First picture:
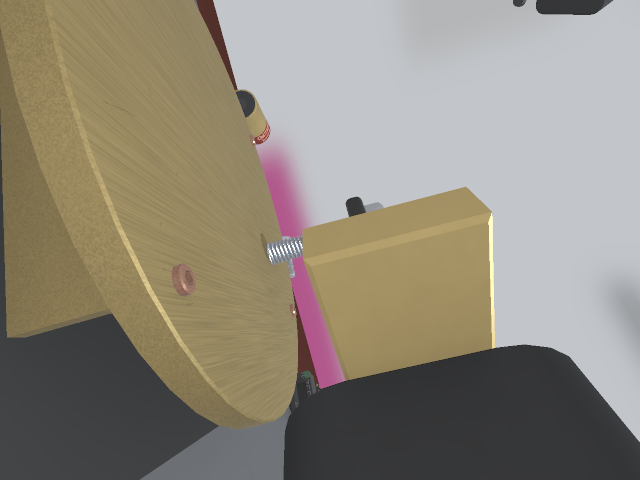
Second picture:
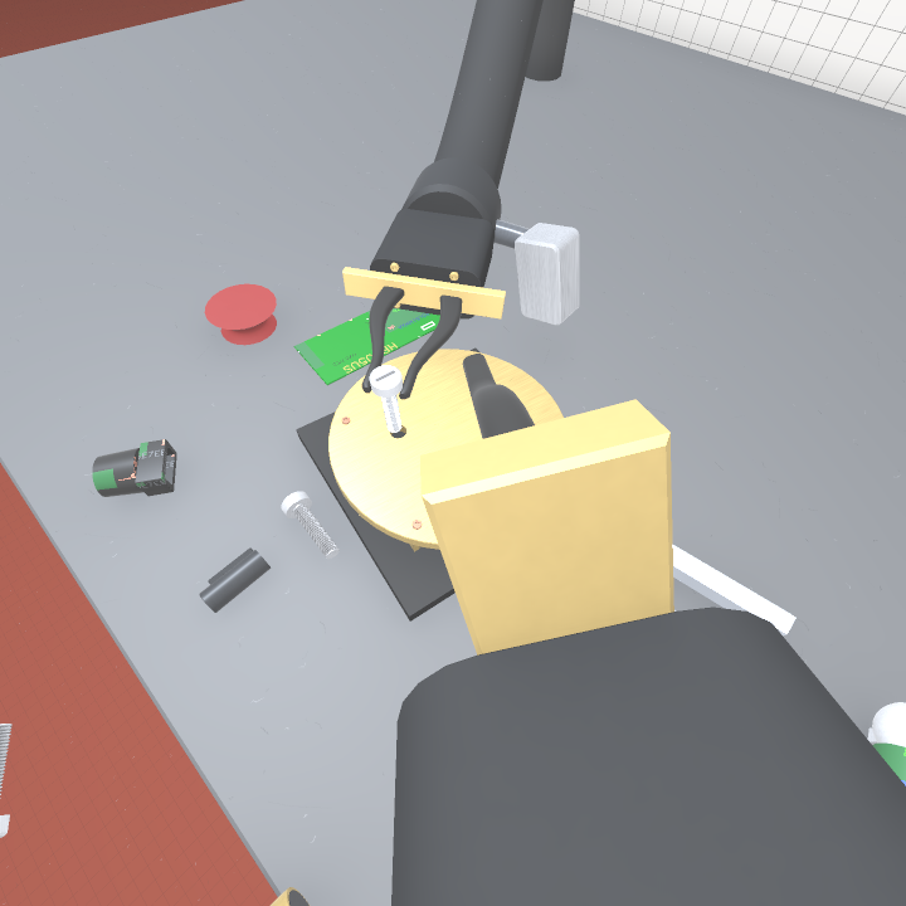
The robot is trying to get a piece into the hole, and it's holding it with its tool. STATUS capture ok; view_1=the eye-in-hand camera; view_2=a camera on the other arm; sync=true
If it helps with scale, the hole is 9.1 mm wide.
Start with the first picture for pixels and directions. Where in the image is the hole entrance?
(265, 246)

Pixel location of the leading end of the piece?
(269, 254)

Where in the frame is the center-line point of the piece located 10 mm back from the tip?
(298, 246)

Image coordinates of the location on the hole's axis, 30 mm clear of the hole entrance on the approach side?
(351, 221)

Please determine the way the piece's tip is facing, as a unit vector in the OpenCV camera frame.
[-0.97, 0.26, 0.00]

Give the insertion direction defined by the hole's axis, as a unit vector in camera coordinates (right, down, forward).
[-0.96, 0.27, 0.04]

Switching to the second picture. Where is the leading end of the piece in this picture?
(394, 427)

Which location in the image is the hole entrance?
(398, 431)

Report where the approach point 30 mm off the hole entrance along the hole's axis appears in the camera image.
(394, 393)

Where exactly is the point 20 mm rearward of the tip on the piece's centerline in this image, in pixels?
(390, 403)

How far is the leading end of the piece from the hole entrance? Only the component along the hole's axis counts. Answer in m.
0.0005 m

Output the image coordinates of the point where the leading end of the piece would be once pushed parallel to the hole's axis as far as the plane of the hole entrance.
(394, 427)

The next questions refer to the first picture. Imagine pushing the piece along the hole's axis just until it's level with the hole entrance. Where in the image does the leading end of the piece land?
(267, 254)

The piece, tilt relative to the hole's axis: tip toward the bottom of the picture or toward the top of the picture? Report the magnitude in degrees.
Up, 1 degree

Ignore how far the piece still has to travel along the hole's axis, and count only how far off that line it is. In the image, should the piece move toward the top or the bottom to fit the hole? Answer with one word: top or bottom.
top

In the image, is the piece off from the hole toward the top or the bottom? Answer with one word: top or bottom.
bottom

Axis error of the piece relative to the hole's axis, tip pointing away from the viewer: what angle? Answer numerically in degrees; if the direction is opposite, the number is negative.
-2

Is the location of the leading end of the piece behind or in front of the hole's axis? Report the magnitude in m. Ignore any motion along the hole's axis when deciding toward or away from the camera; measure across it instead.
In front, 0.0003 m

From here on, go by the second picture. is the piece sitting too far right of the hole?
no

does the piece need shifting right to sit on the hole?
yes
